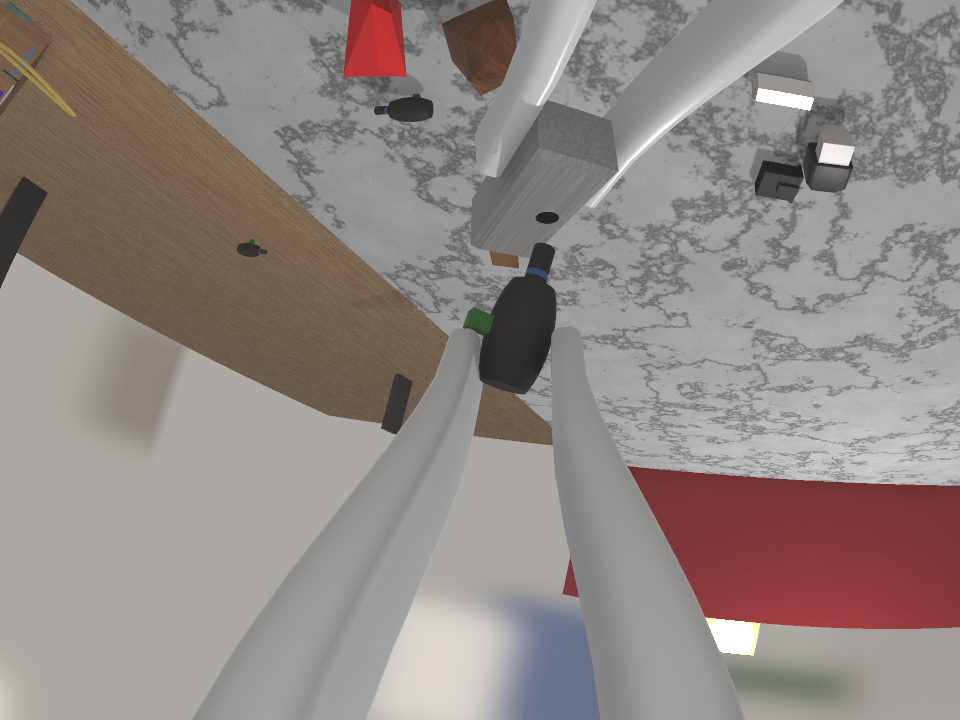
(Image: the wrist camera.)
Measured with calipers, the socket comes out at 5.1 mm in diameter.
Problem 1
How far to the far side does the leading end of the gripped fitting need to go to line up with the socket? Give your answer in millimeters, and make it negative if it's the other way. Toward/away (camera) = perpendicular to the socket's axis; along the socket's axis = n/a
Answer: 4.3
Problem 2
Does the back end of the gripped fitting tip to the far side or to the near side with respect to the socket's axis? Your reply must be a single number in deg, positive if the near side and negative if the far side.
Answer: -1.0
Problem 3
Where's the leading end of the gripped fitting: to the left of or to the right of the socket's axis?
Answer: left
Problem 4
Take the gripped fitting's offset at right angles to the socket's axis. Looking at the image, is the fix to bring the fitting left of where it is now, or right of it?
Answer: The fix is to bring it right.
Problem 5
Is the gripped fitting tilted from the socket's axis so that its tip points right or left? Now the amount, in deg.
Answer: 16.3 degrees right
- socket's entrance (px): (547, 218)
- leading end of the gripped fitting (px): (544, 247)
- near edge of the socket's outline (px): (547, 212)
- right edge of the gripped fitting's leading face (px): (555, 250)
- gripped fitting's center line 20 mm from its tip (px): (518, 334)
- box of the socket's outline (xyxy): [536, 212, 558, 223]
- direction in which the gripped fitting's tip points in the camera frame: [0.30, -0.93, 0.19]
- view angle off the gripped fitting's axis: 64.7 degrees
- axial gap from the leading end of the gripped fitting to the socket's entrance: 10.0 mm
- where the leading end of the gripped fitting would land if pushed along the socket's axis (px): (543, 208)
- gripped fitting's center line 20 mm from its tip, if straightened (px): (546, 337)
